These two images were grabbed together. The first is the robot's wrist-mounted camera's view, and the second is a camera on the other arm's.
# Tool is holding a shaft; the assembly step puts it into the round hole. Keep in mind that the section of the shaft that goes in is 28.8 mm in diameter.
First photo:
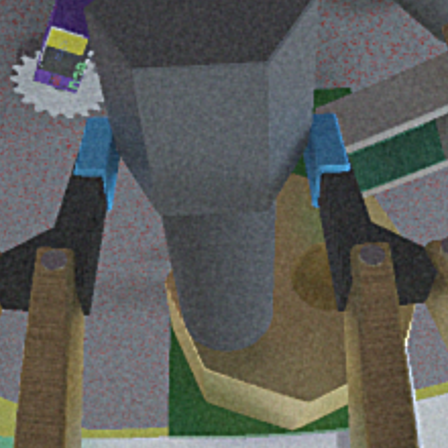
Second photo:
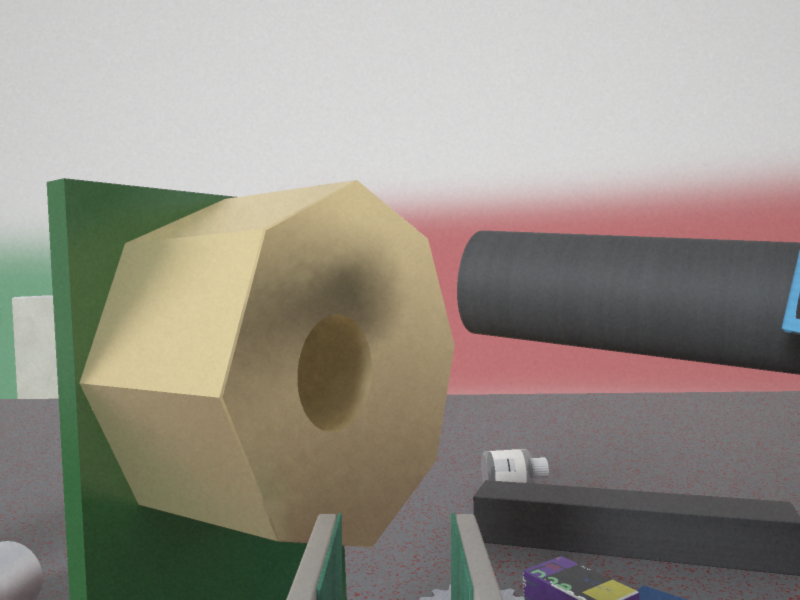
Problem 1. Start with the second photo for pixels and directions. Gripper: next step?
Swing the shaft's rear end 6° up in the image and 3° towards the camera, pivoting on its tip. Shift the shaft 24 mm down in the image and 36 mm towards the camera. Then guide it straight in.
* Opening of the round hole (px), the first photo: (329, 275)
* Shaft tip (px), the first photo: (227, 311)
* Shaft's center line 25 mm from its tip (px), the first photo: (224, 273)
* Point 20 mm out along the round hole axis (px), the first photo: (337, 251)
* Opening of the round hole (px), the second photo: (337, 372)
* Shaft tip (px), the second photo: (479, 282)
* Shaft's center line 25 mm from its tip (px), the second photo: (568, 289)
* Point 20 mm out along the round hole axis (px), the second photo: (404, 377)
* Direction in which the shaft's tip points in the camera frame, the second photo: [-0.86, -0.09, 0.51]
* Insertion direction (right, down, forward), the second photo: [-0.83, 0.02, 0.55]
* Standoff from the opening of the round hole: 21 mm
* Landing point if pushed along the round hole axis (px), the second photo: (416, 284)
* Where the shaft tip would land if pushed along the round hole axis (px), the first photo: (226, 332)
